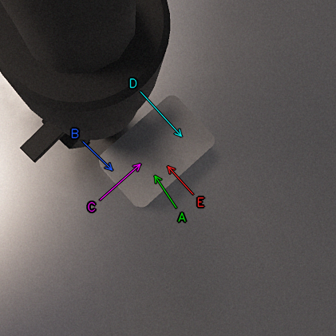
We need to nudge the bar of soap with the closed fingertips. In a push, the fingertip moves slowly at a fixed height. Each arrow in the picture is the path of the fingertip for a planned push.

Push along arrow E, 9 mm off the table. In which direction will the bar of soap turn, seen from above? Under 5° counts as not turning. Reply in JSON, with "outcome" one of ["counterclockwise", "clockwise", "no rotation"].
{"outcome": "no rotation"}
